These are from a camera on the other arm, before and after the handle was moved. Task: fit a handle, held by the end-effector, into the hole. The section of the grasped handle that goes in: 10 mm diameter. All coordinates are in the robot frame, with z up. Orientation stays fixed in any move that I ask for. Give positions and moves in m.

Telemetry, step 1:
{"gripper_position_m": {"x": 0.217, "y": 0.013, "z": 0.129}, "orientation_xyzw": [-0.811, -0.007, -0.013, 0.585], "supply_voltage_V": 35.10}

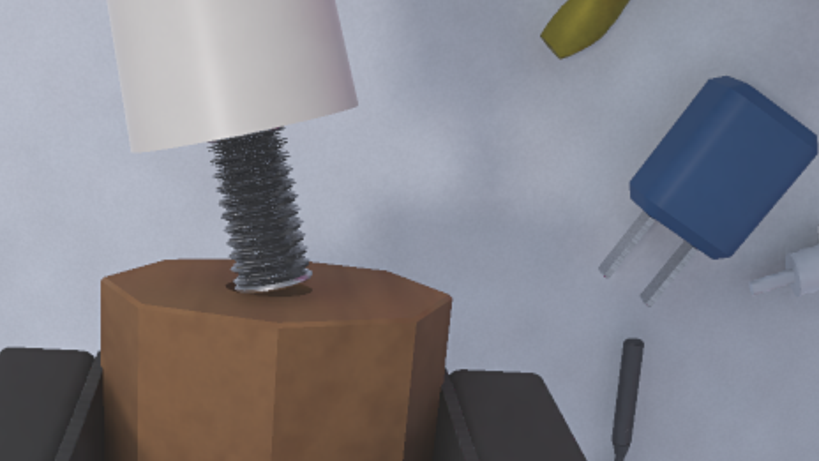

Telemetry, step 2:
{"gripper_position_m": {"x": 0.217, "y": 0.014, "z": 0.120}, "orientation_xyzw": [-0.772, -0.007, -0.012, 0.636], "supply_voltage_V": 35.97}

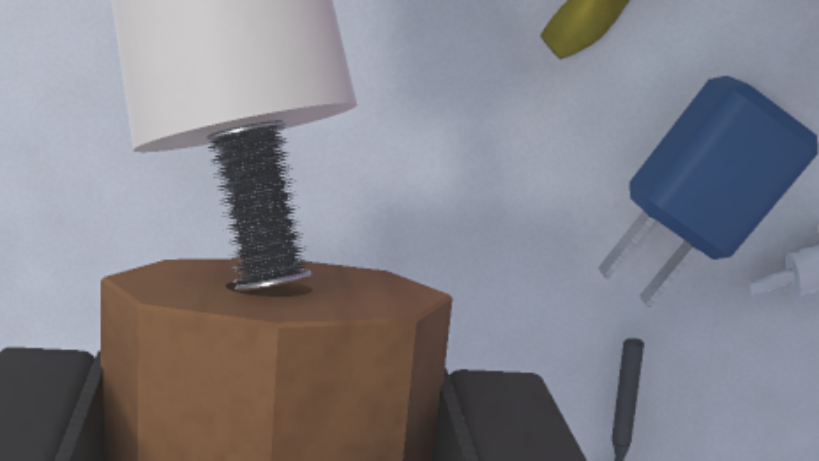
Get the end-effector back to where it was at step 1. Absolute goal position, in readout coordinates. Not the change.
{"x": 0.217, "y": 0.013, "z": 0.129}
